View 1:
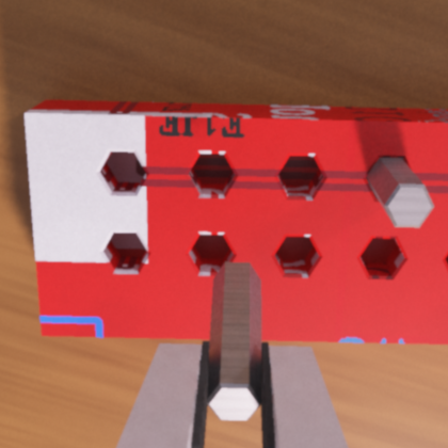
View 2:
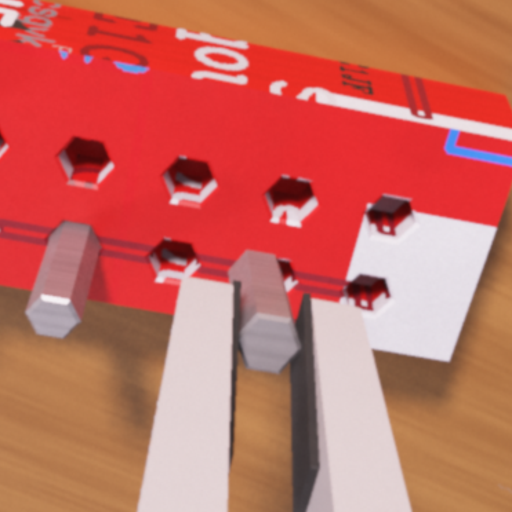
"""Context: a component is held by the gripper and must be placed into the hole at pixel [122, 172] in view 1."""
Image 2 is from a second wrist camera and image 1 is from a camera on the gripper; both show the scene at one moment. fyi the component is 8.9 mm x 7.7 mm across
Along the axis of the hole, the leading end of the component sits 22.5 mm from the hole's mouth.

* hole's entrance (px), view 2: (367, 296)
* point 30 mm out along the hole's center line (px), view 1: (100, 208)
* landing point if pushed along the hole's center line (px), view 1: (237, 244)
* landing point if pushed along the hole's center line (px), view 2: (257, 206)
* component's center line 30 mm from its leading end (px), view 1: (234, 386)
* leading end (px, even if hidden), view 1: (237, 278)
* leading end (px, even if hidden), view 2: (256, 274)
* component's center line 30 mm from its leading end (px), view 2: (266, 334)
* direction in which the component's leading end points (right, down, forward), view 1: [0.01, -0.66, 0.75]
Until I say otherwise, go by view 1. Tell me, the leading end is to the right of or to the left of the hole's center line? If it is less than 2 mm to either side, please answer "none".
right
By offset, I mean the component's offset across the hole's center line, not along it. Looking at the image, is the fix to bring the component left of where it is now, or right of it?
The fix is to bring it left.
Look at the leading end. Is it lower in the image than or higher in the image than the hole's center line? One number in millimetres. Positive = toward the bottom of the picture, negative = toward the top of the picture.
14.7
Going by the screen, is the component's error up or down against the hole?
The error is down on the screen.
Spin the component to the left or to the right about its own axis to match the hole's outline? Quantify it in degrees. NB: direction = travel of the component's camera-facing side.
0°
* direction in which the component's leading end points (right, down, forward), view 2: [-0.08, -0.26, 0.96]
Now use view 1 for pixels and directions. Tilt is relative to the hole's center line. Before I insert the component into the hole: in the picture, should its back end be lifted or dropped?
Lifted
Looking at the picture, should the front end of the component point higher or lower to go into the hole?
lower
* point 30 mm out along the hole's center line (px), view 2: (380, 397)
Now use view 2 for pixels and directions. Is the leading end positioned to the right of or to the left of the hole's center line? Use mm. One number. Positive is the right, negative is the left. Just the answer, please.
-18.6
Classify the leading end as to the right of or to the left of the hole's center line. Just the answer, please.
left
